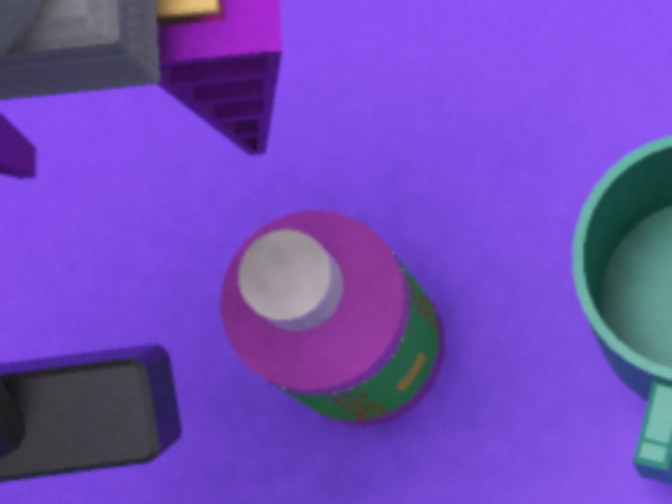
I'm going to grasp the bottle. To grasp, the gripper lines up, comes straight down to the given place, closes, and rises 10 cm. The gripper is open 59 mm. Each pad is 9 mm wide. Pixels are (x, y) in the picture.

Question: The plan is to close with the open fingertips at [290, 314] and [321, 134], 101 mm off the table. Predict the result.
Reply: A finger hits the bottle on the way in.
